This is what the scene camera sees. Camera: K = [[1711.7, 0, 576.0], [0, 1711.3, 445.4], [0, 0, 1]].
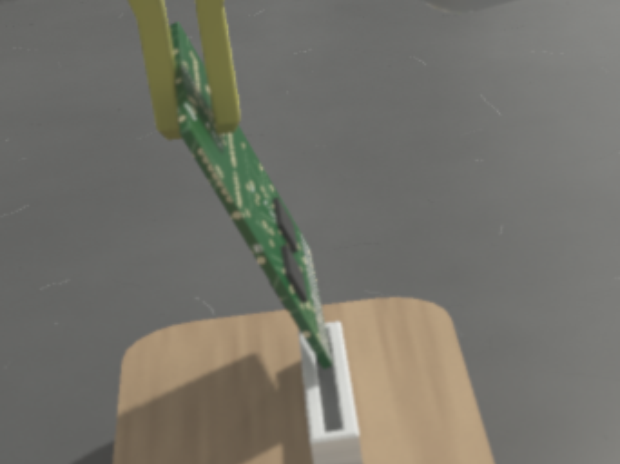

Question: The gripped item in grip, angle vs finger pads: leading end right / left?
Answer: Right
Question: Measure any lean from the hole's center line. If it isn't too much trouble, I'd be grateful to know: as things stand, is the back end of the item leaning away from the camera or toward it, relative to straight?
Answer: Toward
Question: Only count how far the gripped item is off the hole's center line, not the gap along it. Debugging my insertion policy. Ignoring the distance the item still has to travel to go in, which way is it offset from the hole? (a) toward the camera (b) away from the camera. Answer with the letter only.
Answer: b
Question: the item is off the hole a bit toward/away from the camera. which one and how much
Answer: away, 16.3 mm
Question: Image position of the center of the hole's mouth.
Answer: x=326, y=376
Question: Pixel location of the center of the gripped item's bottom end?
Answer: x=316, y=306
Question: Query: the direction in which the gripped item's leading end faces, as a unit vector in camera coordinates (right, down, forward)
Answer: [0.33, 0.68, 0.66]
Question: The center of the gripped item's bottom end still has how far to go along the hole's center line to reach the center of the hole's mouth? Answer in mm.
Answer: 4.4 mm
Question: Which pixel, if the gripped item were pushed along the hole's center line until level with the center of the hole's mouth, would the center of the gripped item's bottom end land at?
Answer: x=320, y=331
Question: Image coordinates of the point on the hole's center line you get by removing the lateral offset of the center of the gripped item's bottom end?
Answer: x=322, y=351
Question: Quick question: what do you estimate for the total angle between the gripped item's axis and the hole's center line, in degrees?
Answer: 21.6 degrees
